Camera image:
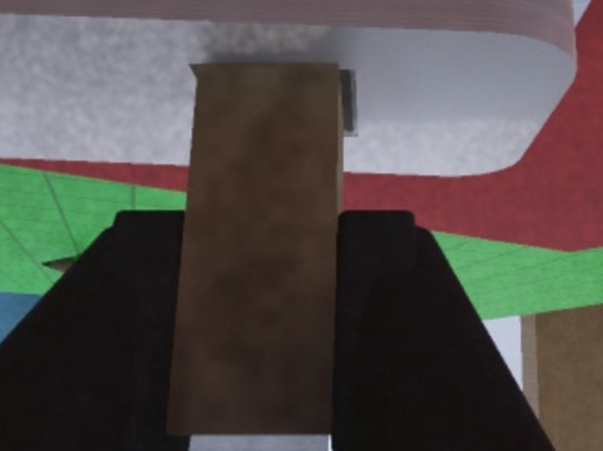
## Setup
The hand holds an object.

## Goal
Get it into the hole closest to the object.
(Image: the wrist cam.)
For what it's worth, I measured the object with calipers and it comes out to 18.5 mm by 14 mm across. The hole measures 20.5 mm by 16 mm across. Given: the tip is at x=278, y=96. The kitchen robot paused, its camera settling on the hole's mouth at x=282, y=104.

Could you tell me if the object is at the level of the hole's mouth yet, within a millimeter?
yes
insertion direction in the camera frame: [0.04, -0.94, 0.35]

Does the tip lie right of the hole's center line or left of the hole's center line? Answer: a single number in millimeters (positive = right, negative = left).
-1

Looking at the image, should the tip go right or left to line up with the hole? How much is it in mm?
right, 1 mm
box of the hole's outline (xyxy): [195, 66, 353, 135]
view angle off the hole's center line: 69.4°
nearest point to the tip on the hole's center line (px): x=282, y=108

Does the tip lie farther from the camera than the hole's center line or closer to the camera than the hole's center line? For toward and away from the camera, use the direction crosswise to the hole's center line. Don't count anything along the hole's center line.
closer

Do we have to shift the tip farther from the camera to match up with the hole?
yes

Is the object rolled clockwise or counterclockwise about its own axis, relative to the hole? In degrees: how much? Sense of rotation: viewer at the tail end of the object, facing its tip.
clockwise, 0.2°
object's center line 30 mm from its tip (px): x=265, y=384
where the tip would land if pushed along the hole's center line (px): x=278, y=92
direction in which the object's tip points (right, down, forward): [0.00, -0.94, 0.35]
